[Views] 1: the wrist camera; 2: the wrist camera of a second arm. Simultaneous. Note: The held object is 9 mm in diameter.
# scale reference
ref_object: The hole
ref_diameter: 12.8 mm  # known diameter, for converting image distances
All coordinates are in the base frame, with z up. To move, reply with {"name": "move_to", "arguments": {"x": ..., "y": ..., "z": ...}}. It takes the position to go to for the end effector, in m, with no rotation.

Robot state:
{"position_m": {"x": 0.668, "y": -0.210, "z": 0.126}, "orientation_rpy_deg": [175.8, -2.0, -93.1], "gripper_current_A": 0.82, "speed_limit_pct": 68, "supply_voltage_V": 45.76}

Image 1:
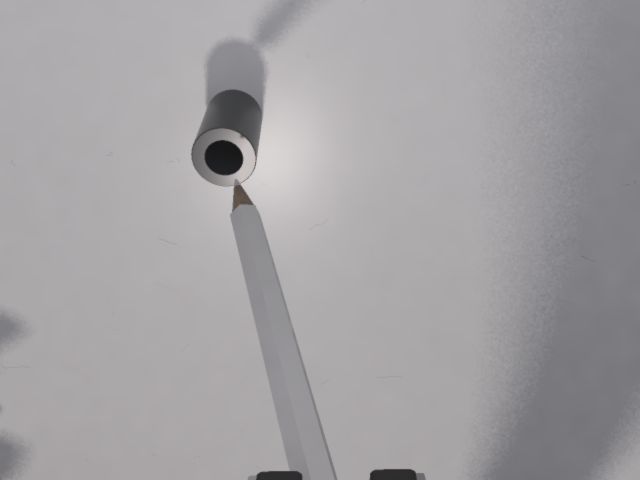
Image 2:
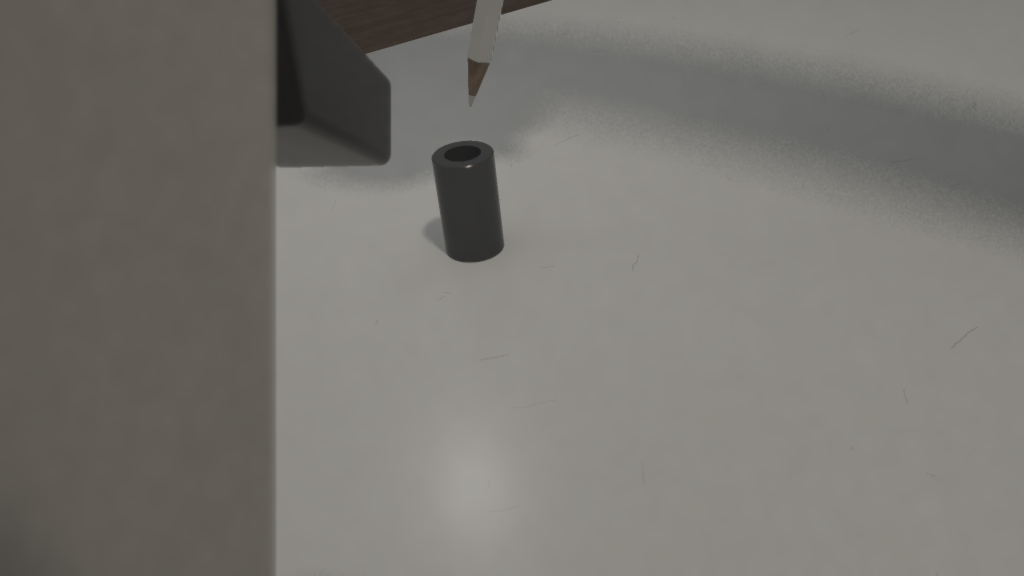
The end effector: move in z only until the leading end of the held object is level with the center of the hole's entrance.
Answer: {"name": "move_to", "arguments": {"x": 0.668, "y": -0.210, "z": 0.111}}
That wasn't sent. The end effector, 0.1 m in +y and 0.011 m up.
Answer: {"name": "move_to", "arguments": {"x": 0.668, "y": -0.110, "z": 0.137}}
